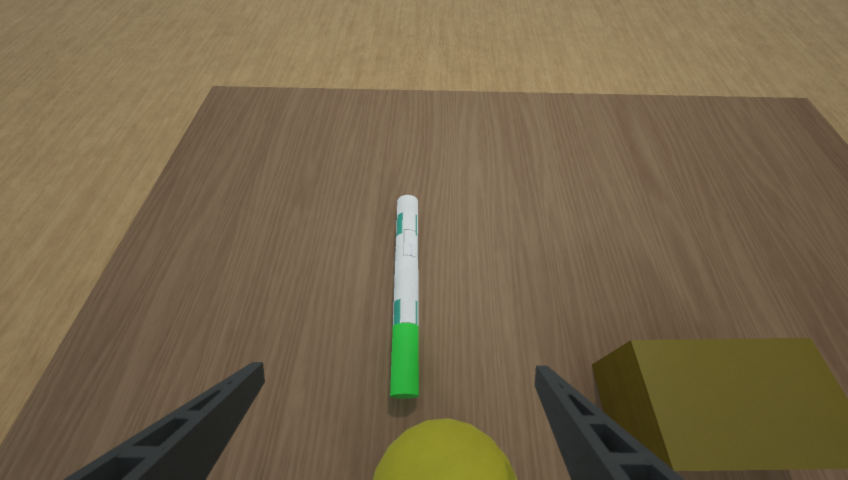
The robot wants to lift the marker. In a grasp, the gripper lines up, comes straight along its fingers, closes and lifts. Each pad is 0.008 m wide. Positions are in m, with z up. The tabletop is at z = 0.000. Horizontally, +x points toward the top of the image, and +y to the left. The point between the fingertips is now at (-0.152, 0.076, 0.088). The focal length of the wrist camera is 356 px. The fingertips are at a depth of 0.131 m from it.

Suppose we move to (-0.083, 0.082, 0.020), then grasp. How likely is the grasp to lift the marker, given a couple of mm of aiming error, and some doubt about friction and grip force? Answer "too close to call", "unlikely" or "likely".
unlikely

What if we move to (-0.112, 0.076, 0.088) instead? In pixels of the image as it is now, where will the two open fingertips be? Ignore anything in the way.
(286, 275) and (519, 277)

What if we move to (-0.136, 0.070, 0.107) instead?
(269, 310) and (557, 313)
